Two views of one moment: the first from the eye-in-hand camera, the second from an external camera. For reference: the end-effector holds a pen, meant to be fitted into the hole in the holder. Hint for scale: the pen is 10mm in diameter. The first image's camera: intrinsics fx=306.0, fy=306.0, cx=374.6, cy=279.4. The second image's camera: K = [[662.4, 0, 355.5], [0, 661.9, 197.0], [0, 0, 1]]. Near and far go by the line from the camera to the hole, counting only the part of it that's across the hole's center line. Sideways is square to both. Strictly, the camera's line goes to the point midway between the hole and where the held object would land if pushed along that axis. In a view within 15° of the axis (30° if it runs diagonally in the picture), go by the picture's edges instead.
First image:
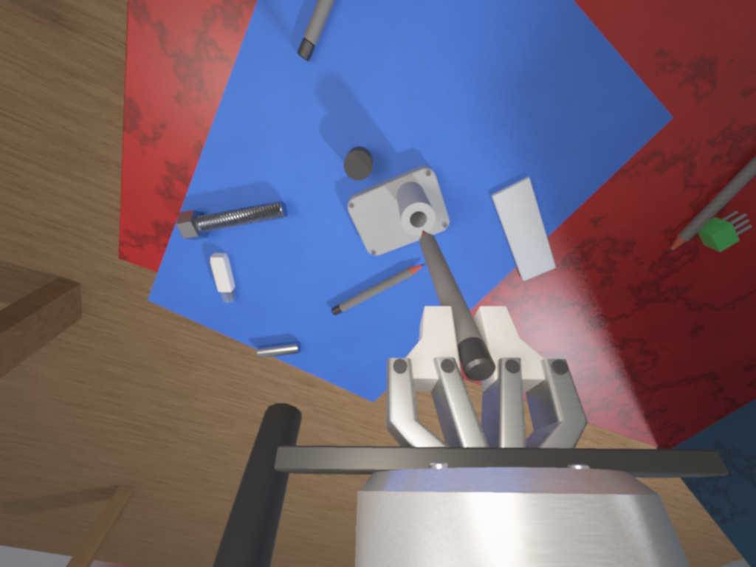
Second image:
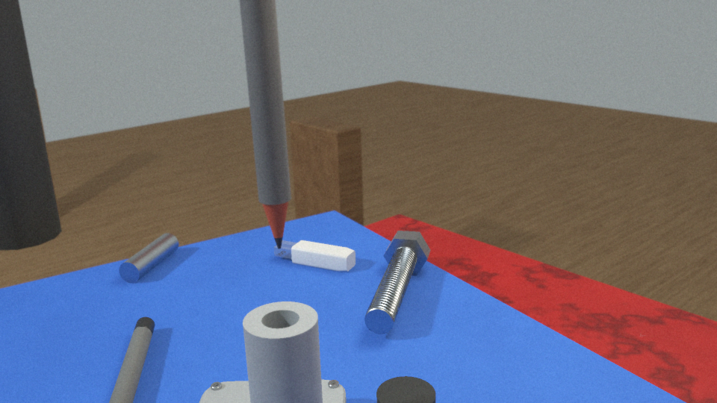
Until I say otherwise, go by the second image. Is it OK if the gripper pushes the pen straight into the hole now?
Not yet. Move the pen 1.4 mm left. Then slide it straight in.
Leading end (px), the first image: (423, 230)
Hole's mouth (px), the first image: (418, 219)
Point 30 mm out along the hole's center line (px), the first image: (423, 235)
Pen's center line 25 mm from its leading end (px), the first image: (429, 246)
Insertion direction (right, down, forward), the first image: [0.01, -0.51, 0.86]
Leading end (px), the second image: (279, 248)
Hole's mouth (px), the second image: (280, 319)
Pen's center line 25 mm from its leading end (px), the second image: (272, 174)
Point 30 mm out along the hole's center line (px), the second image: (274, 235)
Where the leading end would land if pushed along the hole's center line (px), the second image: (284, 319)
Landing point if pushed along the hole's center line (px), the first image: (418, 217)
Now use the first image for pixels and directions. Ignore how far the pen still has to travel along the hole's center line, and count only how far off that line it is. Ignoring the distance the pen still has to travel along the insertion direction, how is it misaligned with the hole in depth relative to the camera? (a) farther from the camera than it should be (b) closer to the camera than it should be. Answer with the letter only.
b
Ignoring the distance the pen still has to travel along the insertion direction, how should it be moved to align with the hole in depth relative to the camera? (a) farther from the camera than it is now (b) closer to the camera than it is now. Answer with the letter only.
a
